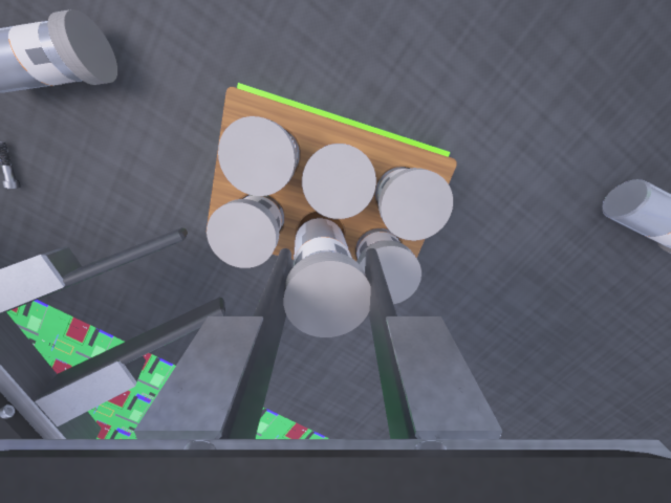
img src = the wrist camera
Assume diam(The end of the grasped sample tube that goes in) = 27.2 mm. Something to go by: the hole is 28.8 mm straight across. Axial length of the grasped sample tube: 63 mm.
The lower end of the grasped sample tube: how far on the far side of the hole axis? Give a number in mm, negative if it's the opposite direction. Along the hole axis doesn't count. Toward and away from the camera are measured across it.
0

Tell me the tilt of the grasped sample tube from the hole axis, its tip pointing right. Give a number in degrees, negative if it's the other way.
-6

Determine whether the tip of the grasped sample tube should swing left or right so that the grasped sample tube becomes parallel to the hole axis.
right

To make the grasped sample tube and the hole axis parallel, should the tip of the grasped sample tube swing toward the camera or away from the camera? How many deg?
0 deg

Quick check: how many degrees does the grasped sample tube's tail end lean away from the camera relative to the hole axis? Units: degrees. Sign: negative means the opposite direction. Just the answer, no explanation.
0
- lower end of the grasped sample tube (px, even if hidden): [319, 241]
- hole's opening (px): [320, 234]
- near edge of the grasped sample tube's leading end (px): [322, 220]
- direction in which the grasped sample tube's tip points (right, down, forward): [-0.10, -0.38, 0.92]
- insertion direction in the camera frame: [0.00, -0.36, 0.93]
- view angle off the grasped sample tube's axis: 21 deg
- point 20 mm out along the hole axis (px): [318, 246]
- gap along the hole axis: 11 mm
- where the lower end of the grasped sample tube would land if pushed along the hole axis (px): [320, 235]
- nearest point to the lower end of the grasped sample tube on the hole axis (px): [319, 240]
